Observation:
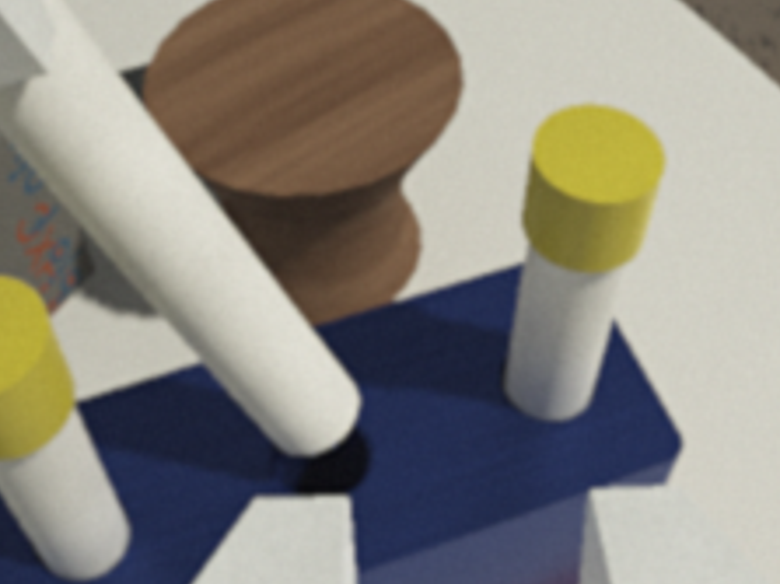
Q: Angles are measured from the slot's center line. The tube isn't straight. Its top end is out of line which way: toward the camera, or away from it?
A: away
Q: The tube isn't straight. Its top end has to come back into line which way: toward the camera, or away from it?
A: toward
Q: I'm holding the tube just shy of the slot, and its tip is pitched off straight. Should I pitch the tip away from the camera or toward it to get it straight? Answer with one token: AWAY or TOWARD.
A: AWAY
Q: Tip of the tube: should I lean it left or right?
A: Left.
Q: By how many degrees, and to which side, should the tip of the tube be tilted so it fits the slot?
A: 23.5° to the left
